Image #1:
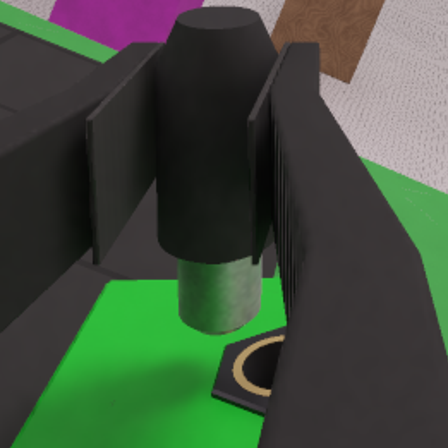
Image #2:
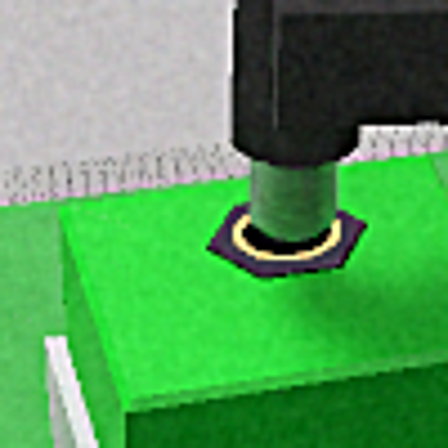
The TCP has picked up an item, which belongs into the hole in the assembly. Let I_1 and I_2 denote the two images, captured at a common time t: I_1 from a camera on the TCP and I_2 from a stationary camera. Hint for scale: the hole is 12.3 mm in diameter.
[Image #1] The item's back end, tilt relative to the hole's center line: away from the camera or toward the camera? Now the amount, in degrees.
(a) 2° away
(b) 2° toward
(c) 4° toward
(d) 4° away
c

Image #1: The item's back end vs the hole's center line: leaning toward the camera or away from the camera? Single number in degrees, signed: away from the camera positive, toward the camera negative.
-4

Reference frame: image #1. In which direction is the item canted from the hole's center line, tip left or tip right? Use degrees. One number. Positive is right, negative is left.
-1

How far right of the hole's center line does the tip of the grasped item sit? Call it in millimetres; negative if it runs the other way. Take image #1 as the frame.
-9

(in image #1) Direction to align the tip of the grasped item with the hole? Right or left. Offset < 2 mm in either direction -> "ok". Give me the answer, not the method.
right

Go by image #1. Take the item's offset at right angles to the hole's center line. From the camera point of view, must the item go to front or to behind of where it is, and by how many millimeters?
To front, 3 mm
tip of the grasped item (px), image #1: [220, 317]
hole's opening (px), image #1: [284, 364]
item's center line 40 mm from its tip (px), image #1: [219, 58]
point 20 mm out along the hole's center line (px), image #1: [282, 234]
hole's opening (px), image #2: [287, 232]
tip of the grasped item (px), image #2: [291, 226]
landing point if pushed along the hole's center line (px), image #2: [293, 268]
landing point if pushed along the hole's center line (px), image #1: [221, 361]
